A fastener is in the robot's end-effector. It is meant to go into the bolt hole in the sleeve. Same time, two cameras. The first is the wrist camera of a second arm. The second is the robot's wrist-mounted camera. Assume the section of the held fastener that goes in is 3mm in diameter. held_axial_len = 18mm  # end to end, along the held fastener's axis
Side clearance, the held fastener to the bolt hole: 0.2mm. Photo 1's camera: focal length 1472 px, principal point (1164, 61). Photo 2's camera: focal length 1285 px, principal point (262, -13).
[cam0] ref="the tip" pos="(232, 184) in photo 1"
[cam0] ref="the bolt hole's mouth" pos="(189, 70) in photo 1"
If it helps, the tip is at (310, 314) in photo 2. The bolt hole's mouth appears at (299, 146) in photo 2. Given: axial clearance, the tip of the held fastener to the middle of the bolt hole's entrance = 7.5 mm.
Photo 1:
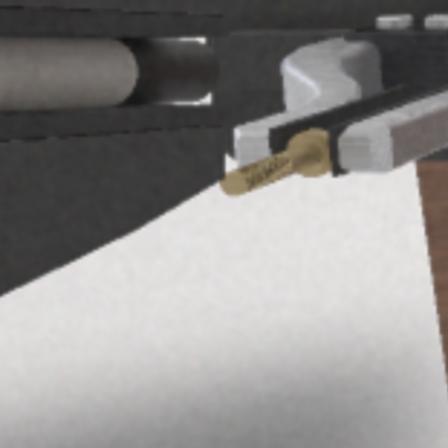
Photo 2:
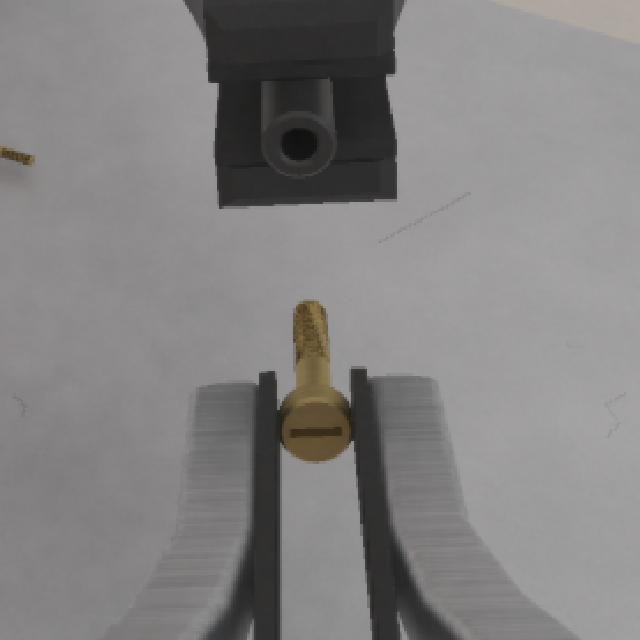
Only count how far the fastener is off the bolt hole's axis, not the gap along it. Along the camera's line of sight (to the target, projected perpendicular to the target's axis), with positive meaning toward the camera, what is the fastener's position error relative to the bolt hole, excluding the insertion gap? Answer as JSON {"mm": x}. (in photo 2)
{"mm": -12.7}
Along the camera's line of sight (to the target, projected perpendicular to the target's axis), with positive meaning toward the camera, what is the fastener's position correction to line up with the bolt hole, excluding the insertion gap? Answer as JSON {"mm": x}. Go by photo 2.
{"mm": 12.7}
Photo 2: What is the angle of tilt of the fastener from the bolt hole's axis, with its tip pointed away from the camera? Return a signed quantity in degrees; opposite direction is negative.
8
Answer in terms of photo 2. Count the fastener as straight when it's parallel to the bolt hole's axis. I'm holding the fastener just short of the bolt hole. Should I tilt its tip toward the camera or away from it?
Toward the camera.
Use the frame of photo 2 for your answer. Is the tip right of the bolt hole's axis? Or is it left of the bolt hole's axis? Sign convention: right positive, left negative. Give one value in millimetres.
0.3
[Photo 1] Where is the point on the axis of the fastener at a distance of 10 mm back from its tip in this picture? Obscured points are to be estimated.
(283, 165)
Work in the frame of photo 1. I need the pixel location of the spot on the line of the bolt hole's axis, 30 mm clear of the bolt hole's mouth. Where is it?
(341, 68)
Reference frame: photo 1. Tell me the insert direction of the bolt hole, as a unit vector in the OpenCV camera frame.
[0.02, 0.00, -1.00]
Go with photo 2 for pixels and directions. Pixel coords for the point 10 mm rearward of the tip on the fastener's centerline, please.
(313, 375)
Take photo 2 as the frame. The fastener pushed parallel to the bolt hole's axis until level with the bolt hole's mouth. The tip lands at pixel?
(307, 264)
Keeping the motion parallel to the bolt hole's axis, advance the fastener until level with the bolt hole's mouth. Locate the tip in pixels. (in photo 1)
(189, 190)
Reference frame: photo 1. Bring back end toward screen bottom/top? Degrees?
Toward screen bottom, 8°
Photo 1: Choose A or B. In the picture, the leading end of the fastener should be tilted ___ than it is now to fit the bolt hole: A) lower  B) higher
B
